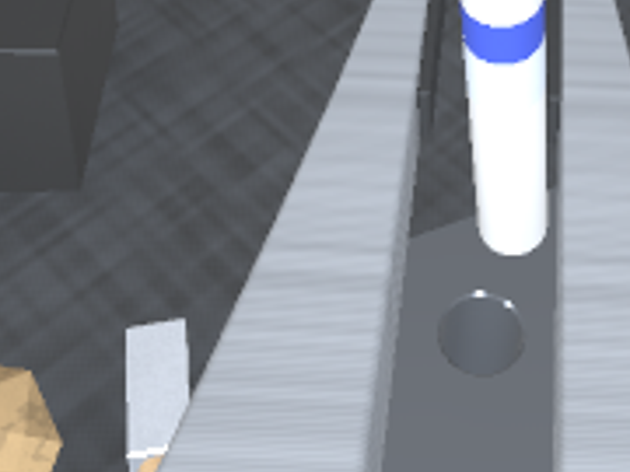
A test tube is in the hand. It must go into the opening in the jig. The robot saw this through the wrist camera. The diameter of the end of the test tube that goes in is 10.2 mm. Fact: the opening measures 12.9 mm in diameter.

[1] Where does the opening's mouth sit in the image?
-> [481, 333]

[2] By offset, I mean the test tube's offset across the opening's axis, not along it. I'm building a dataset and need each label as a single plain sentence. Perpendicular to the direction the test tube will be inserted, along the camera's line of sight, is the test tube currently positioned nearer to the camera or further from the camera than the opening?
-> It is positioned further from the camera.

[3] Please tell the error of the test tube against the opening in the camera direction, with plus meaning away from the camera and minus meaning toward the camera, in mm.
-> +5 mm

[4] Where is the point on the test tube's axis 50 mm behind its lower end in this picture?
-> [503, 15]

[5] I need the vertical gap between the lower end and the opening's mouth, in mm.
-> 21 mm

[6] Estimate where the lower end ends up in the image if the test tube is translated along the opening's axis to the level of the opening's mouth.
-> [500, 307]

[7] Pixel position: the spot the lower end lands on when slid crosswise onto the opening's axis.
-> [493, 251]

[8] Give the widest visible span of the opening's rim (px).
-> 83 px

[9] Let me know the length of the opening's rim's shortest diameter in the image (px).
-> 77 px

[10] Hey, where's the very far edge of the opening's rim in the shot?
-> [487, 295]

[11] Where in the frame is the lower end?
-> [513, 226]

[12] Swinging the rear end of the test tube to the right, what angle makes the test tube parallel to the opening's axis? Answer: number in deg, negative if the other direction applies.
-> +6

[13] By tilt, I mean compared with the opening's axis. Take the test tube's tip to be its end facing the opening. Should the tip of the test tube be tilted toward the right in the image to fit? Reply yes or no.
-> no

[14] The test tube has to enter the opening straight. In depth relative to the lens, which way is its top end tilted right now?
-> Toward the lens

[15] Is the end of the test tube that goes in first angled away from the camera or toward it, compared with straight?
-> away

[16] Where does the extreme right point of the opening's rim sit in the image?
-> [522, 339]
